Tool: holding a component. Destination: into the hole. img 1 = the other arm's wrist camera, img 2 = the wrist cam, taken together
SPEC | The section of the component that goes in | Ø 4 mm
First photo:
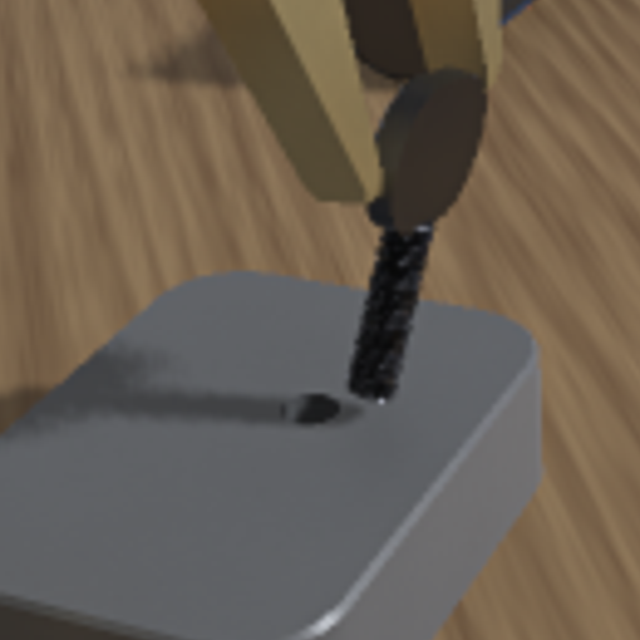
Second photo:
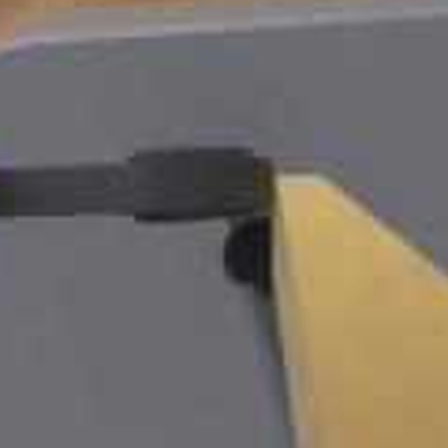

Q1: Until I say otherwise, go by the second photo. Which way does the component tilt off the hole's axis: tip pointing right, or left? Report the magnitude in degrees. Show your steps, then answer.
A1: Tip at (238, 181)
20 mm back along its center line: (109, 188)
If it were straight, that would be at (215, 258)
The difference has a component of 108.6 px left
At about 20.22 px/mm, that's 108.6 / 20.22 = 5.4 mm
Its back end leans asin(5.4 / 20) = 16° that way, so its tip points right
Answer: 16° right

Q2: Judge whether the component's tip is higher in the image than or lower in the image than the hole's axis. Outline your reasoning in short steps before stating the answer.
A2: Tip at (238, 181), hole at (263, 257)
Gap along the axis ≈ 2.0 mm
Pushed straight in, it lands at (240, 175)
Its miss has a component of 81.3 px up in the image
Scale that way ≈ 17.14 px/mm
Offset = 81.3 / 17.14 = 4.7 mm
Answer: Higher

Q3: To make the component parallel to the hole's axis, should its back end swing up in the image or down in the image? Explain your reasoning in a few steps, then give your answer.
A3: Tip at (238, 181)
20 mm back along its center line: (109, 188)
If it were straight, that would be at (215, 258)
The difference has a component of 62.9 px up in the image
At about 19.87 px/mm, that's 62.9 / 19.87 = 3.2 mm
Its back end leans asin(3.2 / 20) = 9° that way, so its tip points down in the image
Answer: Down
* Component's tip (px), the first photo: (370, 391)
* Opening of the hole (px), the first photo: (310, 409)
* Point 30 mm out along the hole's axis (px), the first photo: (274, 41)
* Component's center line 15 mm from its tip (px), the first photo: (413, 206)
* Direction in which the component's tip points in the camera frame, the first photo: [-0.23, 0.90, 0.36]
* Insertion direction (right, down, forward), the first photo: [0.03, 0.85, 0.52]
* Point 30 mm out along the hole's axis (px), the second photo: (232, 395)
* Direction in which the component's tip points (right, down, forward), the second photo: [0.38, 0.01, 0.93]
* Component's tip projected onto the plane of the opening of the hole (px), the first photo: (372, 414)

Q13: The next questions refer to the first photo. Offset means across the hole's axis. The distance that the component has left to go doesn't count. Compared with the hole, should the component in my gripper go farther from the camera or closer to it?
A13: It should go farther from the camera.

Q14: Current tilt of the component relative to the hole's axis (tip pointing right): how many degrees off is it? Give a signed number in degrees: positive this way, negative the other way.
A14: -16

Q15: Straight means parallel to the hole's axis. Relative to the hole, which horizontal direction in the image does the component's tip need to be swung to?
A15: Right
